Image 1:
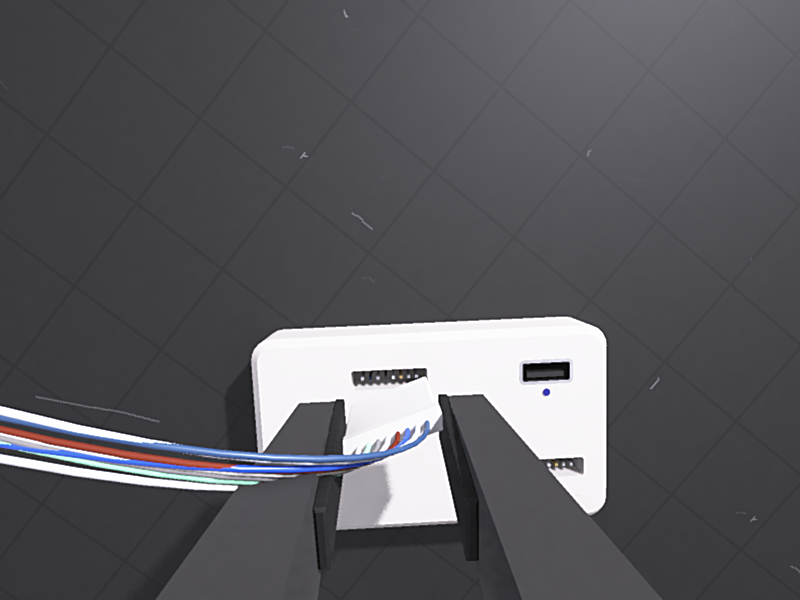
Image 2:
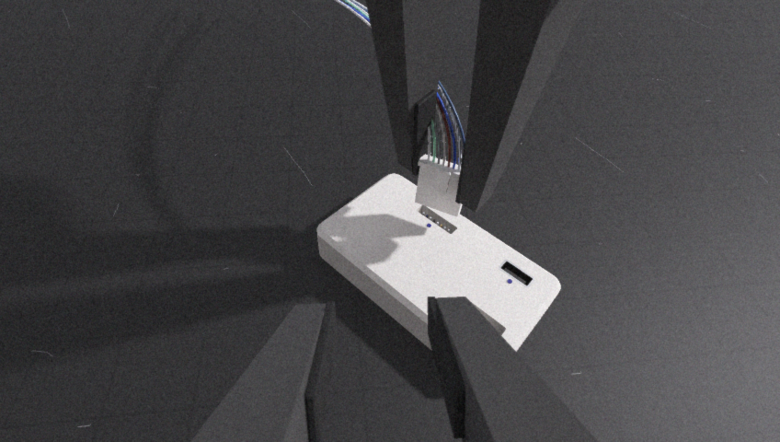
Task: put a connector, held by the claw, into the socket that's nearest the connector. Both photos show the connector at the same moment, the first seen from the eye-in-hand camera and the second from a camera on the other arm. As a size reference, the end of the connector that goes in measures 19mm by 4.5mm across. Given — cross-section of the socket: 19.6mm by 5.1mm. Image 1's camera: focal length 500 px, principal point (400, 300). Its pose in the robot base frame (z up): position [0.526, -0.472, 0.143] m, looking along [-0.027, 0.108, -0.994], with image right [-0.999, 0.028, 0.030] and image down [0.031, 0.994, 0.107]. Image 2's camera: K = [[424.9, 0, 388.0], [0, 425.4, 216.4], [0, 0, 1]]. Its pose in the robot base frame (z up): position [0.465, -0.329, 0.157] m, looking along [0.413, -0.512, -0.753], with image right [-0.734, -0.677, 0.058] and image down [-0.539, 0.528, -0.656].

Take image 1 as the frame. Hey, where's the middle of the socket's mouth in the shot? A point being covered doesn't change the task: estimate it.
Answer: (389, 379)
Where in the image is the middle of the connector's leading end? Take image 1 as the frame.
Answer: (391, 398)
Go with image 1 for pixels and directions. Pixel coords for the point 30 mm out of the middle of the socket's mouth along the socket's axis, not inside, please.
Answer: (391, 419)
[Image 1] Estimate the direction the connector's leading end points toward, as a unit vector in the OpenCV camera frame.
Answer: [-0.03, -0.11, 0.99]
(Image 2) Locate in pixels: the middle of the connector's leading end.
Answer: (437, 206)
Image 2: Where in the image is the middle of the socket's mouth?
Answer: (436, 219)
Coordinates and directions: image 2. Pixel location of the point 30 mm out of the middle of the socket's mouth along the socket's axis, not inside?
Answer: (447, 168)
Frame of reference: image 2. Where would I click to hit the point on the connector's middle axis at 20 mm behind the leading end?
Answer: (444, 171)
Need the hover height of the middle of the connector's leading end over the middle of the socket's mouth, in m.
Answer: 0.0100 m
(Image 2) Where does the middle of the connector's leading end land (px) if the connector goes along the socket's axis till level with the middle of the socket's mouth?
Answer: (434, 221)
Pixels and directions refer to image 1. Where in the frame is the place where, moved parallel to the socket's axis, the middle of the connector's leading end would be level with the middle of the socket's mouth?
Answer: (390, 387)
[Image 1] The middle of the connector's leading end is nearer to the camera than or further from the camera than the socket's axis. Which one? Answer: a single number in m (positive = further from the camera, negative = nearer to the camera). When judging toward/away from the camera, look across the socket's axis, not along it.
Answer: 0.0021
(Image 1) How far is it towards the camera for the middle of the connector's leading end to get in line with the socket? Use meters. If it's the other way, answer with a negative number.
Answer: 0.0021
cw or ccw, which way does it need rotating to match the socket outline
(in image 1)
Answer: cw
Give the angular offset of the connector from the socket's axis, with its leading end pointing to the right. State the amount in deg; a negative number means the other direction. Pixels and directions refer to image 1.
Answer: 0
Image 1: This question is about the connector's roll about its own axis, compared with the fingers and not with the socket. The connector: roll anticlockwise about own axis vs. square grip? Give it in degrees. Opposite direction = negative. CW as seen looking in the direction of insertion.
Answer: 19
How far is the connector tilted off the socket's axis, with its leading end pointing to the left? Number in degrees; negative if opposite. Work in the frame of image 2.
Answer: 0
